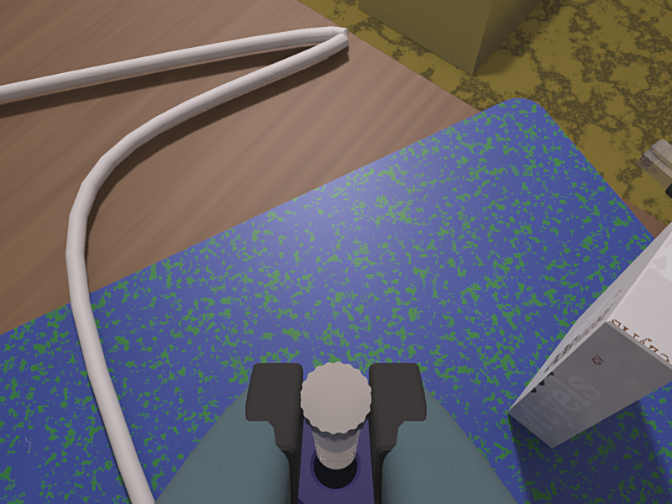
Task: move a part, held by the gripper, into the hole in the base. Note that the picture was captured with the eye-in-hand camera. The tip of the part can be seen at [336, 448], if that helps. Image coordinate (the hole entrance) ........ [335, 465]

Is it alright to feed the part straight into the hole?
Yes. It's lined up and straight, so slide it straight in.
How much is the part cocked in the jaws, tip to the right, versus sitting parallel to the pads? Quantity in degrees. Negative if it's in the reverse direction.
0
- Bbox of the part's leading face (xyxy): [318, 430, 354, 467]
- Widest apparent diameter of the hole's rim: 46 px
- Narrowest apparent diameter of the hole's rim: 44 px
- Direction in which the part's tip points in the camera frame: [0.00, 0.44, 0.90]
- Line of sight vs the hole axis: 8 degrees
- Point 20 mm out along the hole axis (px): [335, 452]
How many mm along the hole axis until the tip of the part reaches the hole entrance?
Can't tell exactly when looking along the axis: roughly 16 to 34 mm. A side view would help.
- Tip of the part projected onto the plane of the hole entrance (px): [336, 465]
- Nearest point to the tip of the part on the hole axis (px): [335, 448]
